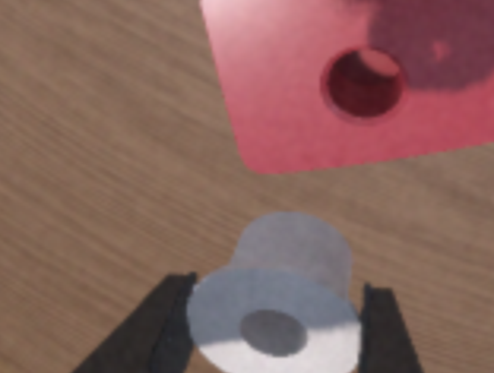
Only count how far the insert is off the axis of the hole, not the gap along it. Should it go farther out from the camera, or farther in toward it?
Farther in toward the camera, 5.9 mm.
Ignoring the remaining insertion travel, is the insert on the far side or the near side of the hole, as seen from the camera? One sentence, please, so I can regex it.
It is on the far side.
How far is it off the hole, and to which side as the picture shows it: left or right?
9.7 mm to the left
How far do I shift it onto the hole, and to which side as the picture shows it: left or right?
9.7 mm to the right
